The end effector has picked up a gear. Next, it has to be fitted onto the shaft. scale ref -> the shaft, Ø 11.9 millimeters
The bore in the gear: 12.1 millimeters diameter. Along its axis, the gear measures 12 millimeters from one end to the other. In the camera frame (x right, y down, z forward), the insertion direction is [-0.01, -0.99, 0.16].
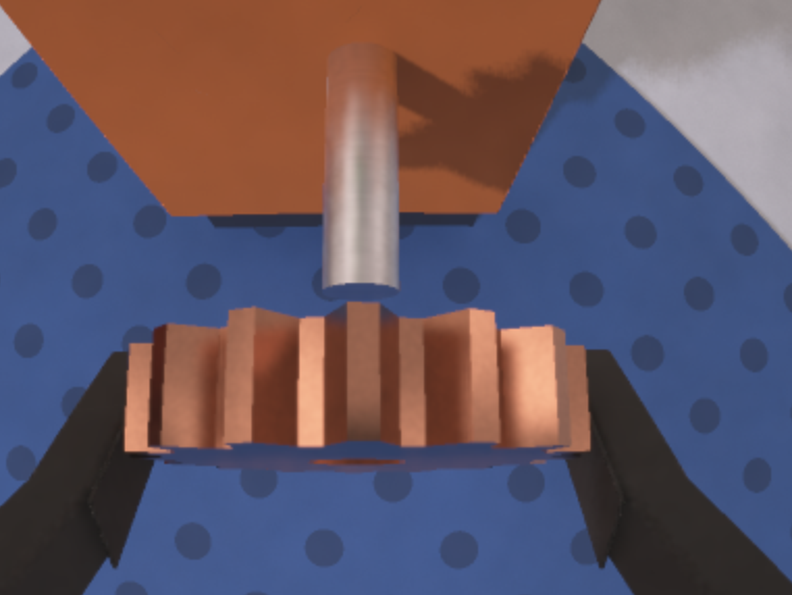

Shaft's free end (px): (360, 292)
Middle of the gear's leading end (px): (356, 366)
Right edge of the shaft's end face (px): (399, 292)
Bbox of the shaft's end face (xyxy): [321, 282, 399, 300]
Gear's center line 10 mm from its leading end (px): (356, 445)
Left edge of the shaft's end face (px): (321, 292)
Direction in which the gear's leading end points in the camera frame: [-0.01, -0.97, 0.24]
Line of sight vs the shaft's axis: 77°
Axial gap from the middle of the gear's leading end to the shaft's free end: 13.4 mm
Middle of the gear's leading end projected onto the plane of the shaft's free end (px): (357, 264)
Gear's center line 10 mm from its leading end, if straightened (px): (356, 446)
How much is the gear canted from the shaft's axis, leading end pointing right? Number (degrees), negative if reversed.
0
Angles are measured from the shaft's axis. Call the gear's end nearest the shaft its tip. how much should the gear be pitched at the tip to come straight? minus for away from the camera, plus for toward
+4°
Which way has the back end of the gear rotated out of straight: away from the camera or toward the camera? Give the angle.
Toward the camera, 4°
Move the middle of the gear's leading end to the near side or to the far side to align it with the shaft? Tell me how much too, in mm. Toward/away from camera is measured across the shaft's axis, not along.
Far side, 15.9 mm
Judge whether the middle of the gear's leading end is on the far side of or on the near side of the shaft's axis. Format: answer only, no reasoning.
Near side
